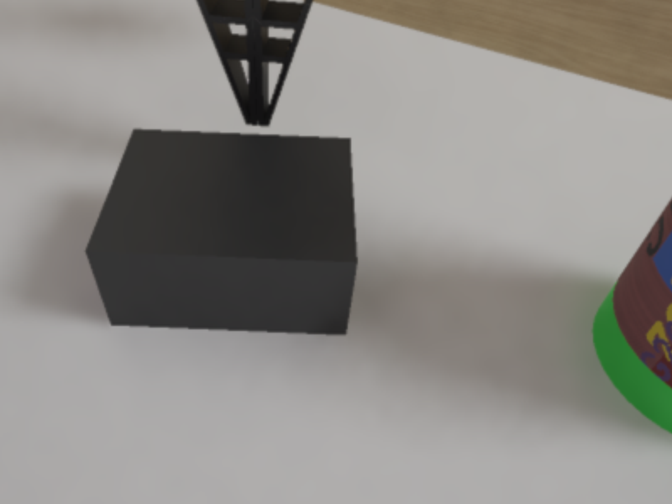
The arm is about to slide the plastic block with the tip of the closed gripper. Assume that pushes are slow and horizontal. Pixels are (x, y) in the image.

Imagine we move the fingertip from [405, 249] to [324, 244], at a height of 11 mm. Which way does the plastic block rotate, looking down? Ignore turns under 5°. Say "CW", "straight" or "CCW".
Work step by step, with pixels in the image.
In the image, it goes mostly left.
The center of mass is at [235, 227]. Projected to the push's height, it's at [236, 241].
The push's line passes through the center of mass.
Pushing left, through the center of mass, slides it with almost no turn.
Answer: straight
